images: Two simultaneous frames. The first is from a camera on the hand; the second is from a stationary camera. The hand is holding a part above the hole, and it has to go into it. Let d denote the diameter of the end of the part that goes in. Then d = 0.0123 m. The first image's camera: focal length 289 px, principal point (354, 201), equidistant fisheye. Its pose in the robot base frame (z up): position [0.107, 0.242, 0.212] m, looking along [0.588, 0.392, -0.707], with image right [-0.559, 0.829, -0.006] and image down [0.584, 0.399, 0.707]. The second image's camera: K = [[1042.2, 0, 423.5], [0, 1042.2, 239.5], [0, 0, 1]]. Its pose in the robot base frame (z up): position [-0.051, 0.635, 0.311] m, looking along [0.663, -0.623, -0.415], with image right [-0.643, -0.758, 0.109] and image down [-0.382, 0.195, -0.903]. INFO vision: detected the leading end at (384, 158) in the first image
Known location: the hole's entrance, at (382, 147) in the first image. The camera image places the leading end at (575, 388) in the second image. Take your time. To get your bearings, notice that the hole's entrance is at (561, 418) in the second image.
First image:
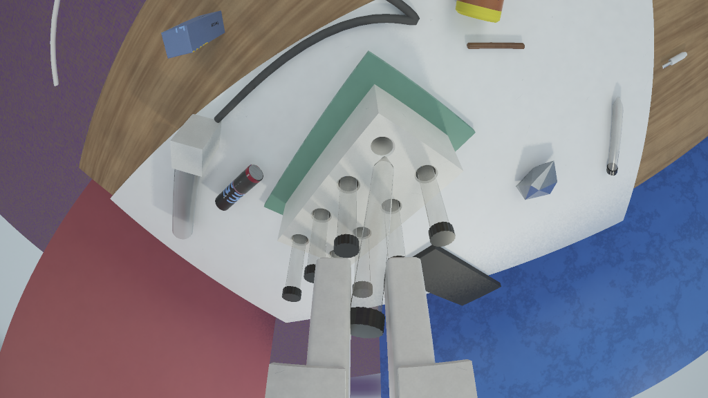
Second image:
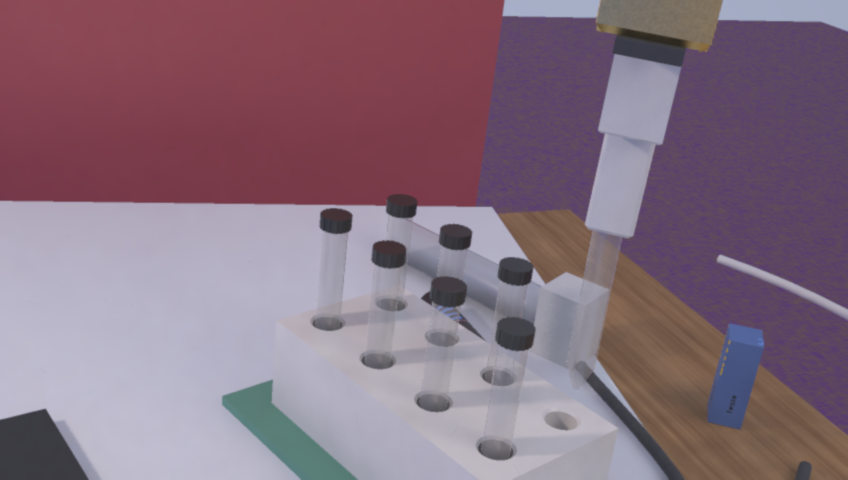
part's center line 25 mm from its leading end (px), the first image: (381, 185)
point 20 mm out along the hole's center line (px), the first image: (384, 165)
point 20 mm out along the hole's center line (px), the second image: (568, 380)
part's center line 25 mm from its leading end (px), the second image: (586, 335)
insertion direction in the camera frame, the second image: [-0.11, 0.90, 0.41]
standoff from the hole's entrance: 17.2 mm
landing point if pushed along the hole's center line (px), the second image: (569, 420)
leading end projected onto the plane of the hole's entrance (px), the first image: (382, 142)

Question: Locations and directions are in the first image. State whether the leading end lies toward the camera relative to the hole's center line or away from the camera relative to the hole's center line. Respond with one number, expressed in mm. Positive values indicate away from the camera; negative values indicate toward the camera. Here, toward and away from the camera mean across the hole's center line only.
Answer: -3.5

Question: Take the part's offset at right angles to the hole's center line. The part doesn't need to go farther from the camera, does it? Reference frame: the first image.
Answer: Yes, it does.

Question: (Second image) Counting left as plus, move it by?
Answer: 3.6 mm

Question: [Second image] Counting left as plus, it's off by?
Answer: -3.6 mm

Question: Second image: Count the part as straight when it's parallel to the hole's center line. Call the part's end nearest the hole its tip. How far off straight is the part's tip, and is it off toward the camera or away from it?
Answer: 8°, toward the camera
